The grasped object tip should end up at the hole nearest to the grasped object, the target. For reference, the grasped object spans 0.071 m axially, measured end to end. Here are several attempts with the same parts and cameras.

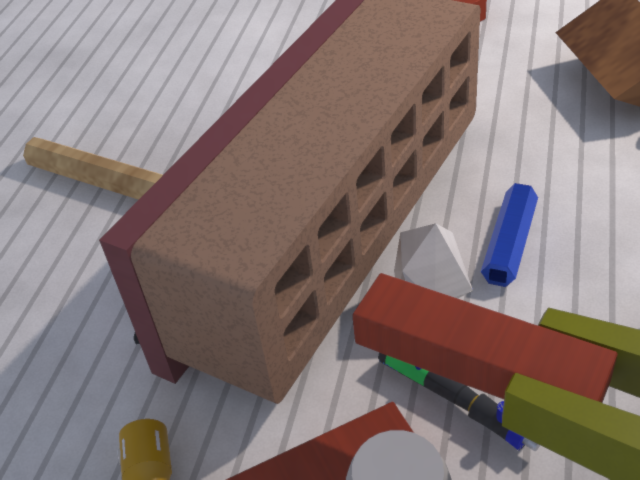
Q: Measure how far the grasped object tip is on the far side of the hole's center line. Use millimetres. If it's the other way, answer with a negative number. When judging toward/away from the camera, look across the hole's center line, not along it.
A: 0

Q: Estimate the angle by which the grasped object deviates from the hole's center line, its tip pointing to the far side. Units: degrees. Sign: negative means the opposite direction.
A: 0

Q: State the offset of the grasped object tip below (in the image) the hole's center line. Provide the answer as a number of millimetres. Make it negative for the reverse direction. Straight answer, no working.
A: 0
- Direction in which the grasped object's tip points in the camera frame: [-0.87, -0.29, 0.40]

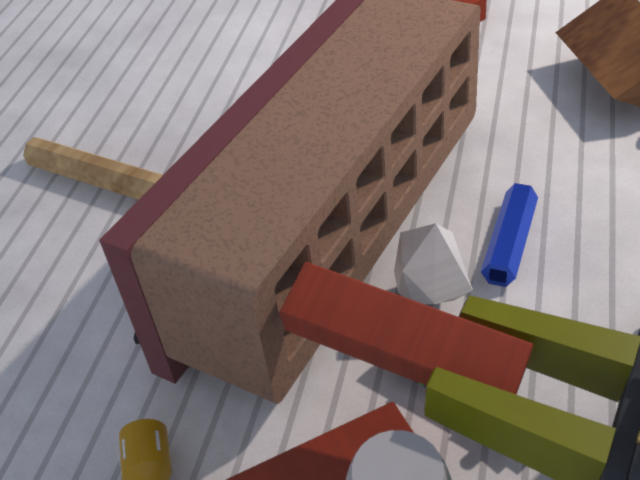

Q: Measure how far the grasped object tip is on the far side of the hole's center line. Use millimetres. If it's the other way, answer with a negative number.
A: -5

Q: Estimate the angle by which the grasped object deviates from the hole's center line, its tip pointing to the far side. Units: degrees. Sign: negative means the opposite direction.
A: -7

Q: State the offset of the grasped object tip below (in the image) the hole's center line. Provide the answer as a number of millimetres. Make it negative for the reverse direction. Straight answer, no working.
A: 4
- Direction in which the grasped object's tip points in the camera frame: [-0.90, -0.32, 0.29]

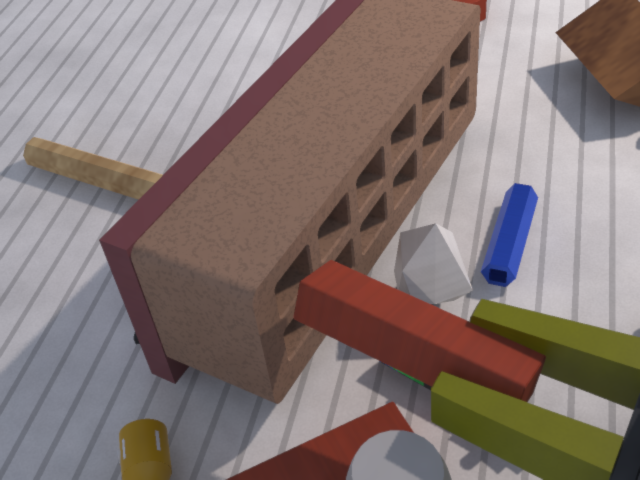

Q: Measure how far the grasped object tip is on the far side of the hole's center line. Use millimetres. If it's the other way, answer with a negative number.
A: -3

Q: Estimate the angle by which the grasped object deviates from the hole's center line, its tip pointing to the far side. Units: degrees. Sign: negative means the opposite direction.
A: -1
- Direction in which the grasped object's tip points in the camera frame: [-0.84, -0.37, 0.39]

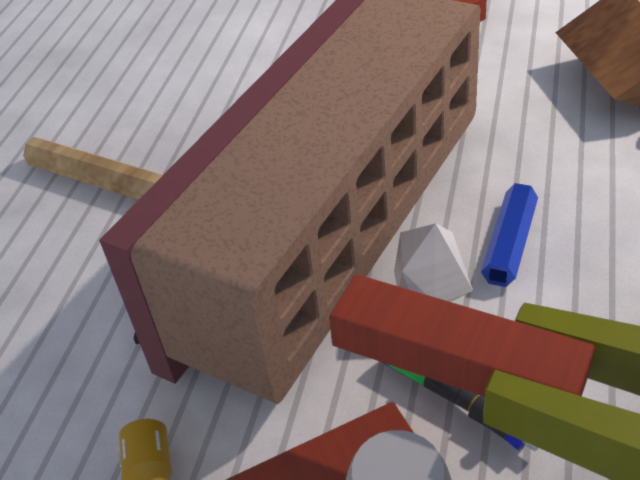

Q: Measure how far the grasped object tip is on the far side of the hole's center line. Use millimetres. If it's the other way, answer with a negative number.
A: -5

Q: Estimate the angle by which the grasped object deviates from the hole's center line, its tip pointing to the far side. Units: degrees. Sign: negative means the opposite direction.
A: -2

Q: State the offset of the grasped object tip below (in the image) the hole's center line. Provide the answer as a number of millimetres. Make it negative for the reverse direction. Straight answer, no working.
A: 3
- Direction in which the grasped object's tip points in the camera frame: [-0.89, -0.26, 0.37]

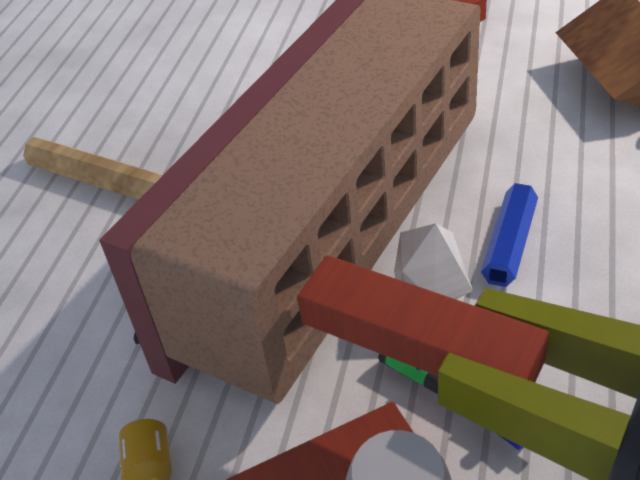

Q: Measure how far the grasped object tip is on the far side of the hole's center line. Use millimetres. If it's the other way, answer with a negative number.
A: 0

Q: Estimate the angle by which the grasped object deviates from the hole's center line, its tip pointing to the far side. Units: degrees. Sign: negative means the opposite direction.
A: 1

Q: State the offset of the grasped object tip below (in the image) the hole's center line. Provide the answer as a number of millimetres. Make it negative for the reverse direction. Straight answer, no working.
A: 0
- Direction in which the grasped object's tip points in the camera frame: [-0.86, -0.29, 0.42]

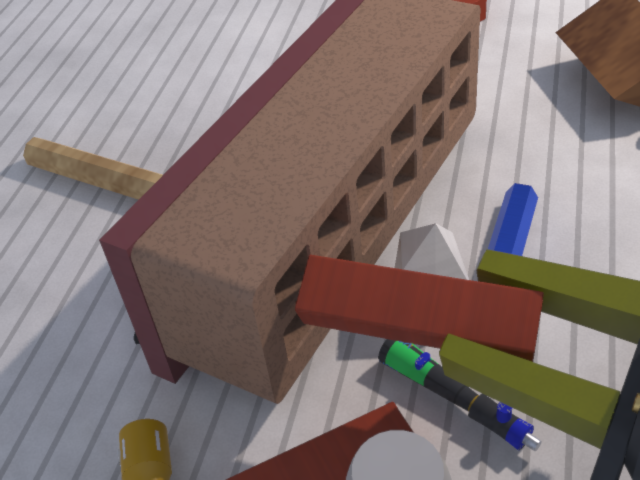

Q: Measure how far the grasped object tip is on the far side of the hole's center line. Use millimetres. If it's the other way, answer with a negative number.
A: 2

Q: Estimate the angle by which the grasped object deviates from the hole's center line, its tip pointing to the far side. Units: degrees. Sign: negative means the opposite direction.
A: -8

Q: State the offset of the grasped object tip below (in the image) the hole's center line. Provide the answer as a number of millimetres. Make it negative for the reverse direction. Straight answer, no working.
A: 1
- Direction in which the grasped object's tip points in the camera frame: [-0.95, -0.15, 0.27]

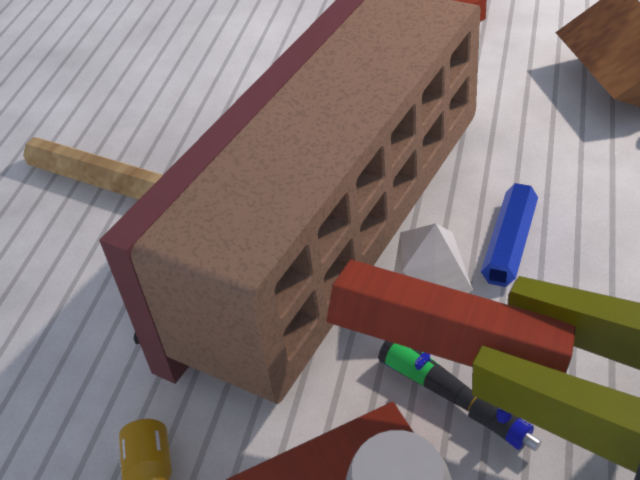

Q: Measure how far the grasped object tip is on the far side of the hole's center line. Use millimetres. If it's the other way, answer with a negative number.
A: 3

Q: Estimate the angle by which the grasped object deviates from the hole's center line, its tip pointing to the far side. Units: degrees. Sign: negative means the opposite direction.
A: -11

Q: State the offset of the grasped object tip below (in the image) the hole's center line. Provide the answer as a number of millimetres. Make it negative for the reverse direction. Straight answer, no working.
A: -2
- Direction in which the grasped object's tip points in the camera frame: [-0.94, -0.27, 0.22]

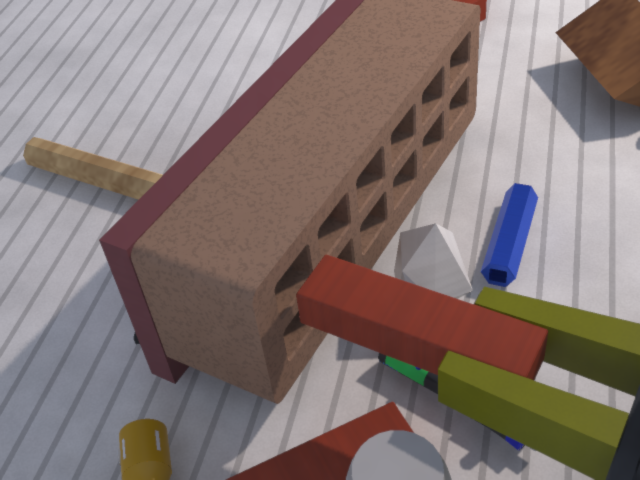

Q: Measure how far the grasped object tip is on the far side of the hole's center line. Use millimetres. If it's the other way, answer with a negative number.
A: 0

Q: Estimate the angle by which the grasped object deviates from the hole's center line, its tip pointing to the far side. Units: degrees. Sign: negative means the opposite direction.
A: 0

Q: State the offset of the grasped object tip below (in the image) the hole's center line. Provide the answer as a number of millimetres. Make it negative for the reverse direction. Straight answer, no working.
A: 0
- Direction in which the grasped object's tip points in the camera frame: [-0.87, -0.29, 0.41]
